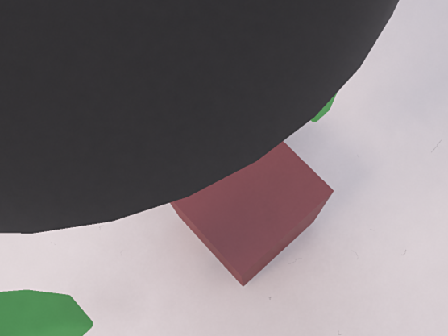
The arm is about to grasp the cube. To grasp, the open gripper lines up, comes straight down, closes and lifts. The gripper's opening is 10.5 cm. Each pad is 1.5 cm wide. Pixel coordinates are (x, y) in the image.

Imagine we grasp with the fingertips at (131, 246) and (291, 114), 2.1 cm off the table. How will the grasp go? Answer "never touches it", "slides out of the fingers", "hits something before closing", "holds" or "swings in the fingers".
holds
